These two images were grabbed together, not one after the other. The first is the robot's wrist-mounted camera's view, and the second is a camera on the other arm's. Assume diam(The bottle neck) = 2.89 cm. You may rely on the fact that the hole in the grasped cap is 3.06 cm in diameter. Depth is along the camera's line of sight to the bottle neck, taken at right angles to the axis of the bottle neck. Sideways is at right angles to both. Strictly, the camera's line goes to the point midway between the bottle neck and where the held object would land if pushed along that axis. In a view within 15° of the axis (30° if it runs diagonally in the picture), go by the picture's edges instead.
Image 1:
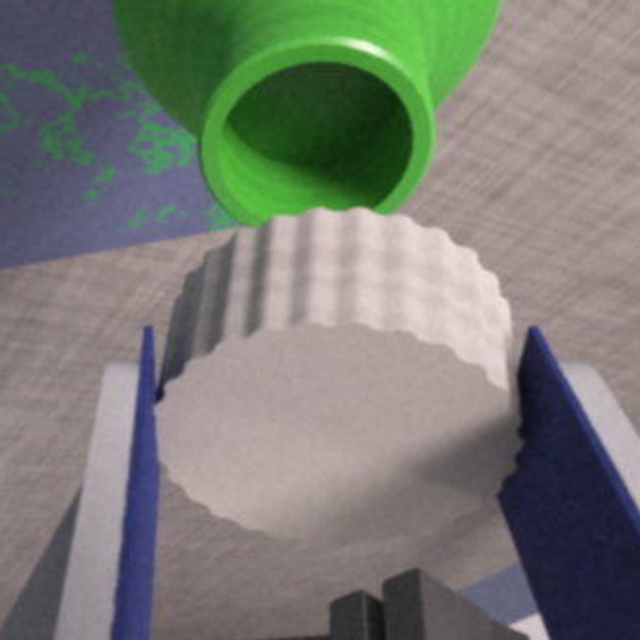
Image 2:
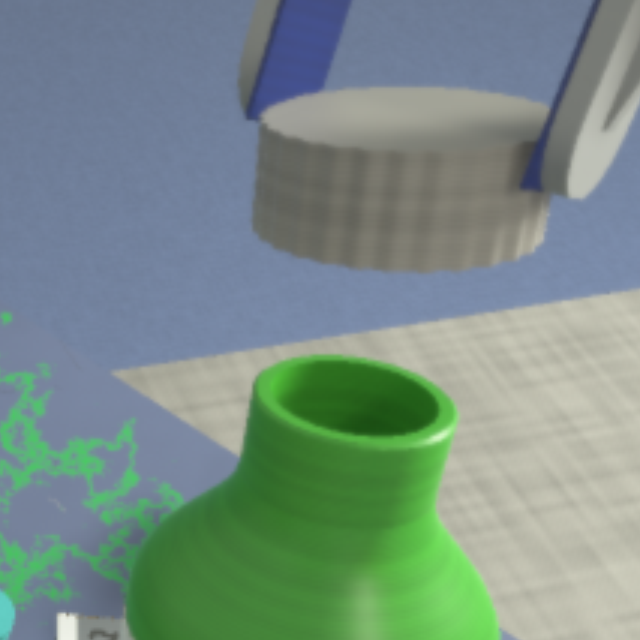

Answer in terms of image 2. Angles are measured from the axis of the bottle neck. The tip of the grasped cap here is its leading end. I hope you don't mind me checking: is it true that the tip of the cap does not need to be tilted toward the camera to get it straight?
Yes
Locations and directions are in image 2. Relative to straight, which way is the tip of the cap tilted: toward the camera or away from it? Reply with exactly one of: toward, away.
toward
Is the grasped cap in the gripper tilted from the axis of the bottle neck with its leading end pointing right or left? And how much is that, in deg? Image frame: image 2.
right, 4 degrees
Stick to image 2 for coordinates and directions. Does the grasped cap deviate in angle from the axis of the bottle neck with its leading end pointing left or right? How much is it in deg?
right, 4 degrees
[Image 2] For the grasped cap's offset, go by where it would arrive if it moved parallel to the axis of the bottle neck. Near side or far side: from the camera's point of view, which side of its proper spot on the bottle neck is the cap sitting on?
Near side
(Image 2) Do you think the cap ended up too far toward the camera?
Yes
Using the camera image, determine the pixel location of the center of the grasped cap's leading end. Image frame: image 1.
(335, 342)
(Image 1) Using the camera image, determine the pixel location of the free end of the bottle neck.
(314, 152)
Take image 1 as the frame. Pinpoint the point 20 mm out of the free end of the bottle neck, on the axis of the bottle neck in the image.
(321, 265)
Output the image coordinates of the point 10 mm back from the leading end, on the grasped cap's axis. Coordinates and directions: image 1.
(332, 414)
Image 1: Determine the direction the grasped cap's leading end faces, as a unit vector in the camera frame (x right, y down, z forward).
[0.11, -0.81, 0.58]
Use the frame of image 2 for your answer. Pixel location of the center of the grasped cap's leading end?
(391, 227)
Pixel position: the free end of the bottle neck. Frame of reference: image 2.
(353, 396)
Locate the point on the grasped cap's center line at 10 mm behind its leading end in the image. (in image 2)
(402, 152)
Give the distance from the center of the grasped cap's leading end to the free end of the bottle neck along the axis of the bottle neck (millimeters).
28 mm
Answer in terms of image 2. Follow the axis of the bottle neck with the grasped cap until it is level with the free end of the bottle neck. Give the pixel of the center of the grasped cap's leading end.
(350, 409)
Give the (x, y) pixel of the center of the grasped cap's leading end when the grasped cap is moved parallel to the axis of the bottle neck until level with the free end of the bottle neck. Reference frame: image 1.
(324, 179)
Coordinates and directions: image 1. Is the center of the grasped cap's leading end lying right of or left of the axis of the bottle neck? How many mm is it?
right, 1 mm
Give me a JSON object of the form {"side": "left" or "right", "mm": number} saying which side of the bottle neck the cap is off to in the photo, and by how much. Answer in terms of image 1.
{"side": "right", "mm": 1}
